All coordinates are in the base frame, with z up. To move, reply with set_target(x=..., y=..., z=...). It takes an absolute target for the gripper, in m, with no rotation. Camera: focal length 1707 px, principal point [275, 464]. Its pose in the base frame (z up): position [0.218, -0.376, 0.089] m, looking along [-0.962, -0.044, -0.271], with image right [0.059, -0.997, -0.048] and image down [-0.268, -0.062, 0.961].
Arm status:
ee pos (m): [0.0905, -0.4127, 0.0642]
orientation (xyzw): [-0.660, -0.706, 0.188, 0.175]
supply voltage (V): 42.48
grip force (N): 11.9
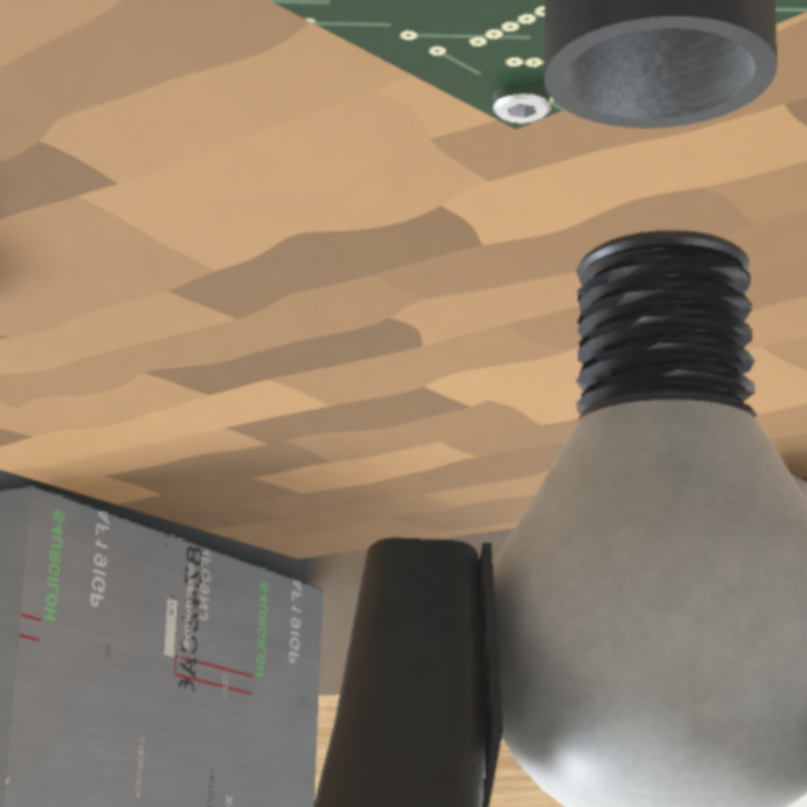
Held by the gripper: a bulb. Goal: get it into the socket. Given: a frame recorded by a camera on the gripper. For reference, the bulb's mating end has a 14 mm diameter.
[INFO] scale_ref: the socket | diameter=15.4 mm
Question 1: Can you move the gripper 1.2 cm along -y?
set_target(x=0.0905, y=-0.4247, z=0.0642)
